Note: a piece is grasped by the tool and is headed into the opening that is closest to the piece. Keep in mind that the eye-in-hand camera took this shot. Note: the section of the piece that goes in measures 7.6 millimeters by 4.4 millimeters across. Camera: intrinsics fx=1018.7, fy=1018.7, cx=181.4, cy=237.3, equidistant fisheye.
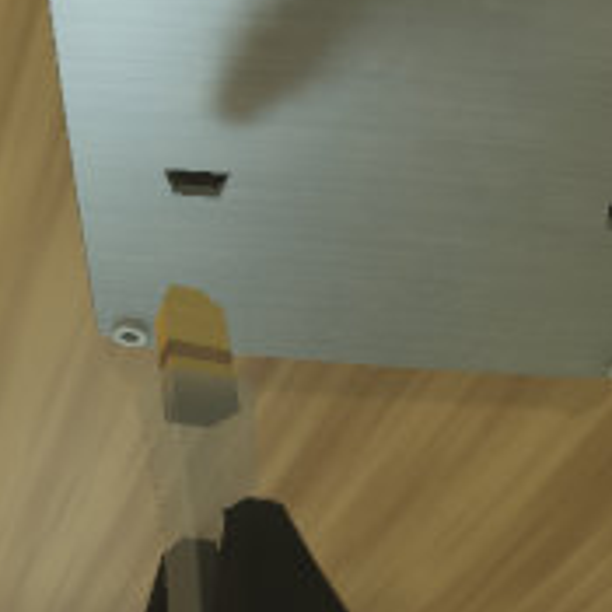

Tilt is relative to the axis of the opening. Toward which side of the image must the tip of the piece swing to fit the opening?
Right
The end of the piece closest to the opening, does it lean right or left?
It leans left.
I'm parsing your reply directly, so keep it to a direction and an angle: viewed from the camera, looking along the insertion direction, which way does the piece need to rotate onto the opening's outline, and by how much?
counterclockwise 29°
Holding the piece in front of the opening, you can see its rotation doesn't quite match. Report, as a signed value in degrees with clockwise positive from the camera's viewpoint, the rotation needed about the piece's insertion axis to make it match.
-29 degrees
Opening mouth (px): (196, 183)
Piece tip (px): (181, 292)
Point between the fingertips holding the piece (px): (219, 525)
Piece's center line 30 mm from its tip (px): (214, 548)
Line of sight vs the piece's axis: 57°
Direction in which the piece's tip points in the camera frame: [-0.11, -0.80, 0.60]
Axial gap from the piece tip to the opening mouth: 15.9 mm
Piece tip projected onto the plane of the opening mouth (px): (196, 183)
